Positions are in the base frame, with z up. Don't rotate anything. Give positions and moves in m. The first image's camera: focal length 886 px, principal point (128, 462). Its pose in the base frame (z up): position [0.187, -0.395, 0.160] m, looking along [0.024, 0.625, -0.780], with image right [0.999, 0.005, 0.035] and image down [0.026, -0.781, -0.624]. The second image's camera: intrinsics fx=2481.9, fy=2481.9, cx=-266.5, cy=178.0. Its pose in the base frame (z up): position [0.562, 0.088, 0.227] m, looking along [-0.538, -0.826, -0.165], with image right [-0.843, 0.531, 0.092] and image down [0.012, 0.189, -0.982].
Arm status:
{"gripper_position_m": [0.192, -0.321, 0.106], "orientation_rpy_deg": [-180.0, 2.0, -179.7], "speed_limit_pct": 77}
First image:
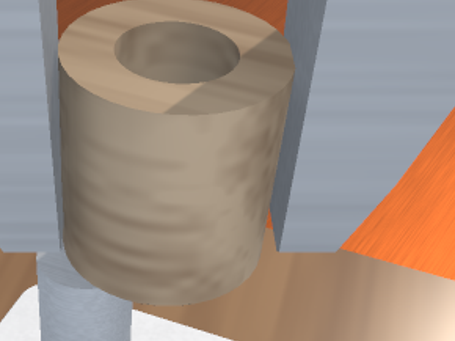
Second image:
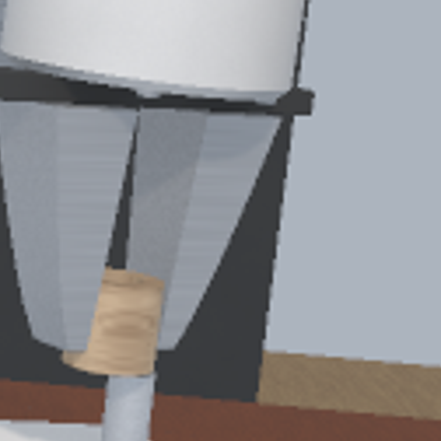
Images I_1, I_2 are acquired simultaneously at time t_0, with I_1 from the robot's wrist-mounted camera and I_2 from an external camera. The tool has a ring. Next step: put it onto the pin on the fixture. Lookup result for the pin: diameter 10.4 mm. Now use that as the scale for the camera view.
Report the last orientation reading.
[-180.0, 2.0, -179.7]
